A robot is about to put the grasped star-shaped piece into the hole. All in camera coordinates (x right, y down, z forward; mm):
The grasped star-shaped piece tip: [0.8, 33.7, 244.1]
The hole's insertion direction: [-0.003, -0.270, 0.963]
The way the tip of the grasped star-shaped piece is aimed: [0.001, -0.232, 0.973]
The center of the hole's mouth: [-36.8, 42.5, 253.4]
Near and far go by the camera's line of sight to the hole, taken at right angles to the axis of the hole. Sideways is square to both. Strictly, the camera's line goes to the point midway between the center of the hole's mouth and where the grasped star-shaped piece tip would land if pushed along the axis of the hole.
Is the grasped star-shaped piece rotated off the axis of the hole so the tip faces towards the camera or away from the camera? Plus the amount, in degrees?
away, 2.2 degrees

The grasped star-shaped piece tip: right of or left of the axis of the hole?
right

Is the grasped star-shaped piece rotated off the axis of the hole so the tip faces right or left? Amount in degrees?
right, 0.6 degrees

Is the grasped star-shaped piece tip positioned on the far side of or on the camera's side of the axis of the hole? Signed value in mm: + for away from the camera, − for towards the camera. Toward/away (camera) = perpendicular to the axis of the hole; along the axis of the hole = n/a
-17.1
